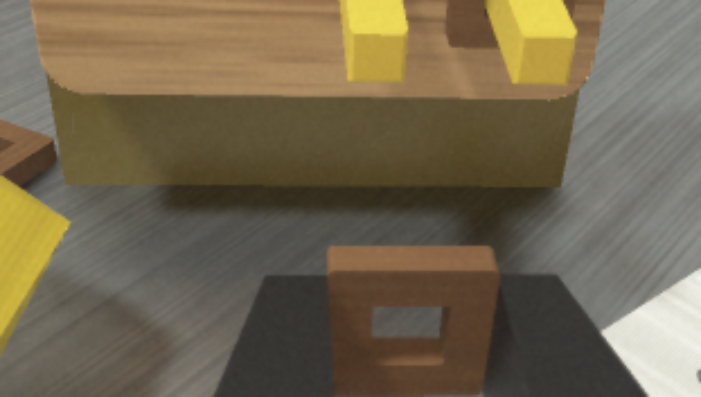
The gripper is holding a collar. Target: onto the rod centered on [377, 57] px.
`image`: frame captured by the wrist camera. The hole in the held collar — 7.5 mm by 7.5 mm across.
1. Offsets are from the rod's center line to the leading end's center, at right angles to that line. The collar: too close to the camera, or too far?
Too far
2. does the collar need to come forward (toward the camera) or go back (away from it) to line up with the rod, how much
forward, 14 mm
